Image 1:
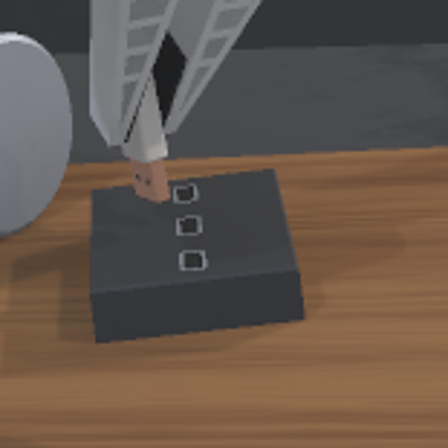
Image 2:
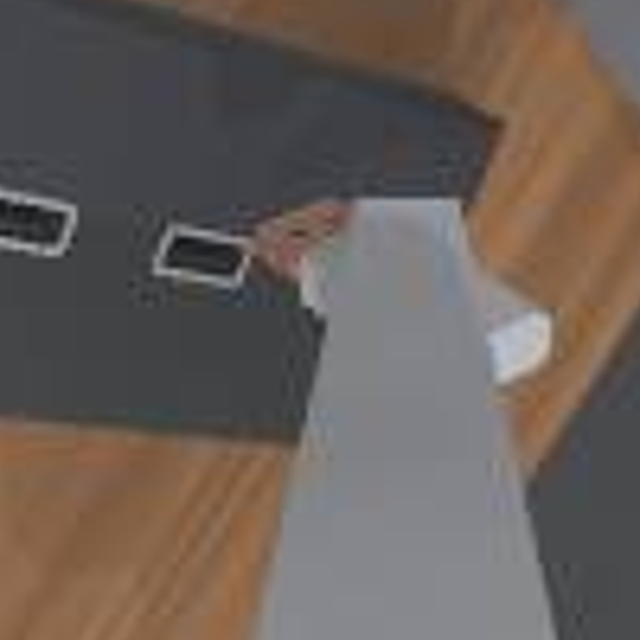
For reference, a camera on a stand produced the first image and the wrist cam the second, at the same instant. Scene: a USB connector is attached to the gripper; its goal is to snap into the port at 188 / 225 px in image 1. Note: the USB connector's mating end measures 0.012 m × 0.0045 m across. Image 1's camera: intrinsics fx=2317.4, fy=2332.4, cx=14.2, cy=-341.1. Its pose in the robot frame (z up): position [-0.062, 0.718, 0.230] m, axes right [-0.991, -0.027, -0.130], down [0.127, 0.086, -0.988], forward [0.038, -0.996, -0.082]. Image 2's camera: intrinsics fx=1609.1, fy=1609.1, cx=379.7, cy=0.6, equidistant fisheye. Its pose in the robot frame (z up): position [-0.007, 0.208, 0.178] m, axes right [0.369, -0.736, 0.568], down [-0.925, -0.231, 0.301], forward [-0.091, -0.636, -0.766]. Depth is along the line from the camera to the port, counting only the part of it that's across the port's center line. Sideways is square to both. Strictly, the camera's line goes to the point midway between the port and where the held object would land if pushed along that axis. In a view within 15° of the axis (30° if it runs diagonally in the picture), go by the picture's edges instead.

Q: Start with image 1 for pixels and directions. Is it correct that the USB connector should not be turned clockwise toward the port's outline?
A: No

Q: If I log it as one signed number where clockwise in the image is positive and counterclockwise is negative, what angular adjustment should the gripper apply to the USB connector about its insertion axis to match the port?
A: 30°

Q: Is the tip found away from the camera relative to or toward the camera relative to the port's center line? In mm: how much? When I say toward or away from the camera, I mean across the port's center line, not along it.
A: away, 6 mm

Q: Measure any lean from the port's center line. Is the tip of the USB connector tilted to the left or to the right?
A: The tip is tilted to the right.
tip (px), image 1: (153, 196)
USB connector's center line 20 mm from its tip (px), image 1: (140, 128)
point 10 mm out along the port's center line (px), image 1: (184, 191)
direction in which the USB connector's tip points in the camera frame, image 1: [0.19, 0.98, 0.08]
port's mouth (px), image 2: (204, 256)
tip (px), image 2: (294, 225)
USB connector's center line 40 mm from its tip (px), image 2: (491, 351)
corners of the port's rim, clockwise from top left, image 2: (172, 232), (248, 246), (235, 280), (159, 266)
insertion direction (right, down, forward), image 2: [-0.57, -0.30, 0.77]
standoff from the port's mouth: 7 mm
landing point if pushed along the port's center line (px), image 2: (264, 203)
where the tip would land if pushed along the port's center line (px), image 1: (156, 222)
